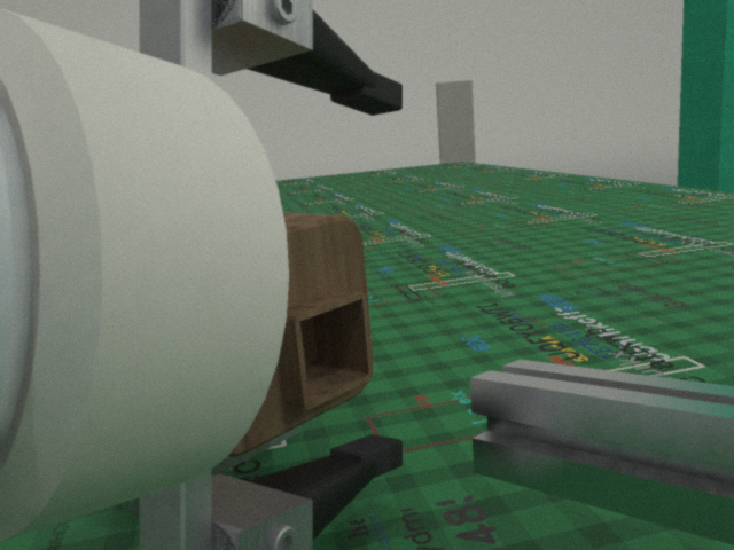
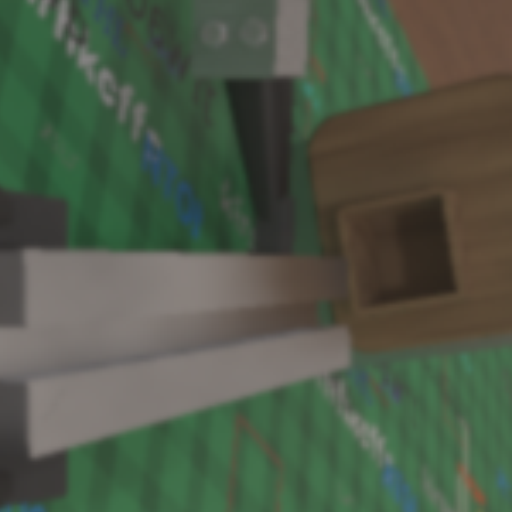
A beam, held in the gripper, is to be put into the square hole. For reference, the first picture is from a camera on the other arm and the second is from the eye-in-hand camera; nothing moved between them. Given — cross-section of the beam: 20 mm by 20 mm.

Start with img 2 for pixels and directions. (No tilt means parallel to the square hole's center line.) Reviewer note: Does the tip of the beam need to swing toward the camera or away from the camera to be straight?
The tip needs to swing 4.9° toward the camera.

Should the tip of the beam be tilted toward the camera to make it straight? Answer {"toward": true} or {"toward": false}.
{"toward": true}

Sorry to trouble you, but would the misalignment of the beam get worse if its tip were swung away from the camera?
Yes

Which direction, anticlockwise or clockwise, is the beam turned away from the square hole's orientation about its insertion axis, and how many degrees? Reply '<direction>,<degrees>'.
clockwise,8.3

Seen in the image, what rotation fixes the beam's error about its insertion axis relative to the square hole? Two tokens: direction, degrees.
anticlockwise 8.3

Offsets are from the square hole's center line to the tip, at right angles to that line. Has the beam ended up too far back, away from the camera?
Yes

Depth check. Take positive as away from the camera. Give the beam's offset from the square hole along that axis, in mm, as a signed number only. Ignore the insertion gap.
+8.3

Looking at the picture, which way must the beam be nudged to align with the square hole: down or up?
Up
